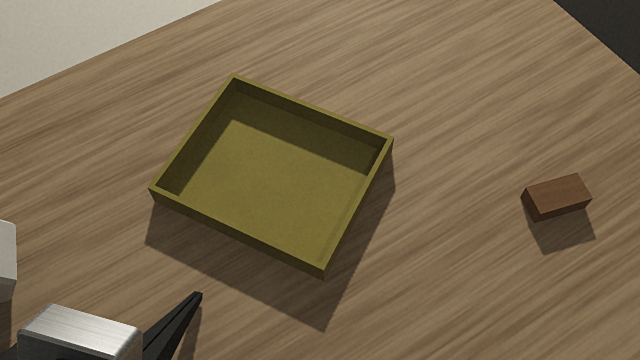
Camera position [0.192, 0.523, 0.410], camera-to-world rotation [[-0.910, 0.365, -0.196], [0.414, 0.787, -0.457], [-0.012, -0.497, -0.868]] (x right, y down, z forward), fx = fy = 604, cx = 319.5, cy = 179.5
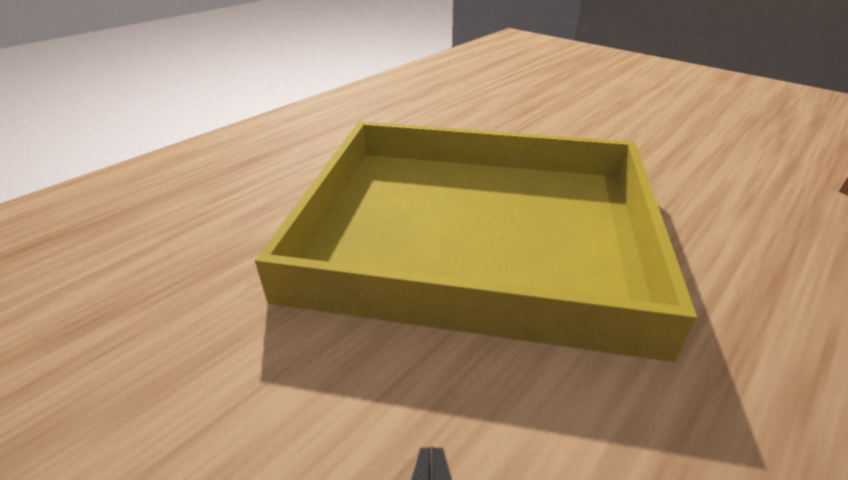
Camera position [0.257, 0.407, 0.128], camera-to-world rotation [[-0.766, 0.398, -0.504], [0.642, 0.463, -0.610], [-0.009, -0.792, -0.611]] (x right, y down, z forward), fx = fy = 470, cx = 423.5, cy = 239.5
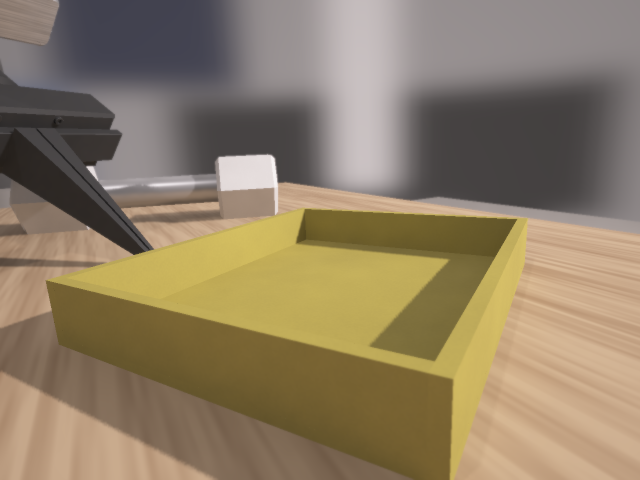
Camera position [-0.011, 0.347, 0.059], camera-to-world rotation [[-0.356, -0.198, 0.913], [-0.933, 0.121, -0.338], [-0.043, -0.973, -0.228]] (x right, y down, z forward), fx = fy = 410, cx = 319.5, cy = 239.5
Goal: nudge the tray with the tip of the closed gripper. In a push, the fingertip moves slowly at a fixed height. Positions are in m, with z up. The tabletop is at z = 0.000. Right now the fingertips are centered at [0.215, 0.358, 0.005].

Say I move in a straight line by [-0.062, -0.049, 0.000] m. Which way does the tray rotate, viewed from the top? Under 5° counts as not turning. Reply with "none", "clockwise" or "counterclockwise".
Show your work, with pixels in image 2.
The push goes from [431, 455] to [468, 267].
In image 2, it goes mostly up.
The center of mass is at [476, 220].
The push's line passes through the center of mass.
Pushing up, through the center of mass, slides it with almost no turn.
Answer: none
